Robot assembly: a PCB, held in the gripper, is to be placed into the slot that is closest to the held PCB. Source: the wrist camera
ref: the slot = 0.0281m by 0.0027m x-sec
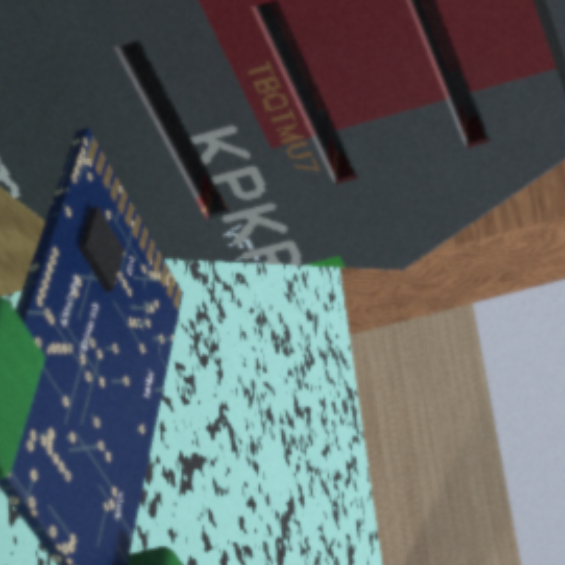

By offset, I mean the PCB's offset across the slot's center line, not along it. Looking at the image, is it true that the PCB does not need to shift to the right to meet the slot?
No

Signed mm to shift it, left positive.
-2.6 mm

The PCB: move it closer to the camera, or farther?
Closer
